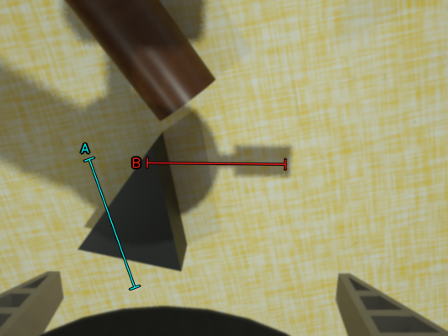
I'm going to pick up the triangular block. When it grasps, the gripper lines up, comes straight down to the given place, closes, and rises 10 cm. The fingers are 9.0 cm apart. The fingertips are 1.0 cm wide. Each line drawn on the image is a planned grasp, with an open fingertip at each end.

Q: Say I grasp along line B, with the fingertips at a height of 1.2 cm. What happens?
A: A finger hits the triangular block on the way in.
